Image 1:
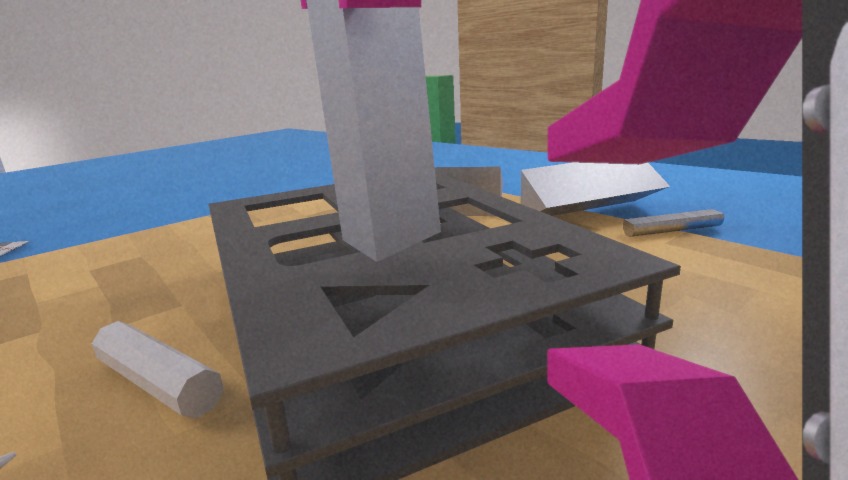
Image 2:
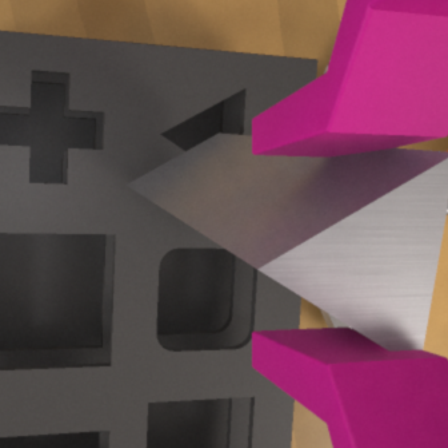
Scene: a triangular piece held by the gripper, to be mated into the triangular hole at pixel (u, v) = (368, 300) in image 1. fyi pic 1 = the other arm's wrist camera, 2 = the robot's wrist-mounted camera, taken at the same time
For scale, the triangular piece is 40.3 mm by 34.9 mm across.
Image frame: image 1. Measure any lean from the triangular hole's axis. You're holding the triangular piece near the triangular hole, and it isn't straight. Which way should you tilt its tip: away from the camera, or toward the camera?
away
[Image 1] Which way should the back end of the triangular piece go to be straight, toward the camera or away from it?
Toward the camera, by 6°.
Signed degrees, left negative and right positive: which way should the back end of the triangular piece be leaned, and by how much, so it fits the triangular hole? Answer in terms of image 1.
+2°
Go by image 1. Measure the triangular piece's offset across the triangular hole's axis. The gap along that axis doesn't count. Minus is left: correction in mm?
-8.7 mm
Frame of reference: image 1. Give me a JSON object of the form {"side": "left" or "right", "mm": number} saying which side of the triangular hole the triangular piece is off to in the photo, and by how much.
{"side": "right", "mm": 8.7}
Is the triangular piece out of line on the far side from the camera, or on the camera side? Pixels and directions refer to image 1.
On the far side from the camera, 23.8 mm.
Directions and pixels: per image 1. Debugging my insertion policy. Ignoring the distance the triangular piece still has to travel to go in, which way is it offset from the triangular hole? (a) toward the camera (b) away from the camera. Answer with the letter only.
b
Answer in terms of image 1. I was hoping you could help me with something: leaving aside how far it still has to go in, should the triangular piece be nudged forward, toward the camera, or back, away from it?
forward
